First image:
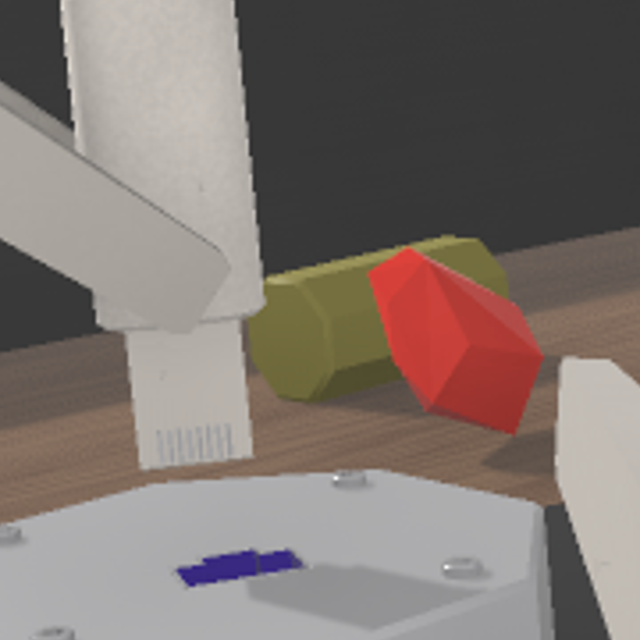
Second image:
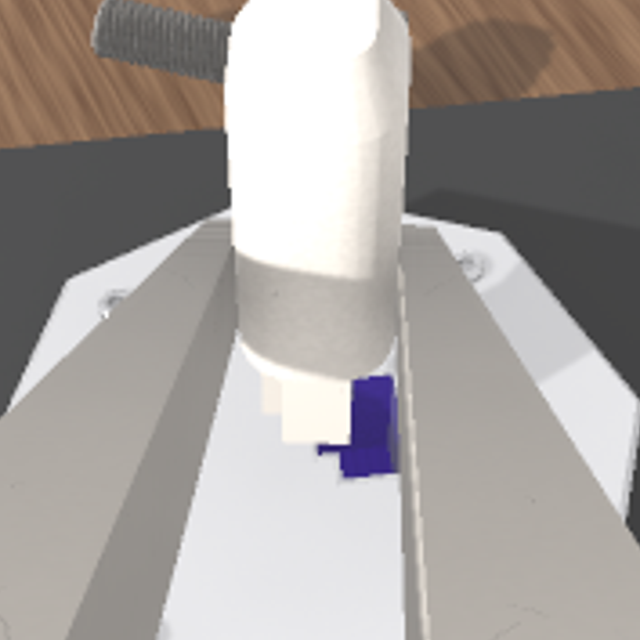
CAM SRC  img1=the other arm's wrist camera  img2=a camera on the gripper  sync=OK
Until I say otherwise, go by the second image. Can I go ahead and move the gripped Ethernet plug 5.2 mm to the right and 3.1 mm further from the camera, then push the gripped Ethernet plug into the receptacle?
Not yet. Roll the gripped Ethernet plug 10° anticlockwise, as seen from its top. Then make that move, and guide it straight in.

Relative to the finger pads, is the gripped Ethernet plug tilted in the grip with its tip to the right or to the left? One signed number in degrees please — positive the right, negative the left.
0
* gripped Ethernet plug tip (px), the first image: [196, 457]
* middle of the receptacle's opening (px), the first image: [240, 568]
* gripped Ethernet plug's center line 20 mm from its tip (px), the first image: [175, 268]
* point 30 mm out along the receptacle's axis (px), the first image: [209, 278]
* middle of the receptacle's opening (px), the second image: [368, 425]
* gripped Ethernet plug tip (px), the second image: [318, 395]
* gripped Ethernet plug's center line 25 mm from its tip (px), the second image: [318, 243]
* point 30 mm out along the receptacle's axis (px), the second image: [375, 255]
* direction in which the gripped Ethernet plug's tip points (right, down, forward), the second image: [-0.03, 0.66, 0.75]
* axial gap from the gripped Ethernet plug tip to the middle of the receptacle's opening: 10.7 mm
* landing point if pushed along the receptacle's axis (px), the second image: [318, 450]
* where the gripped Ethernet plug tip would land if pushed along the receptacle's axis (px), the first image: [207, 557]
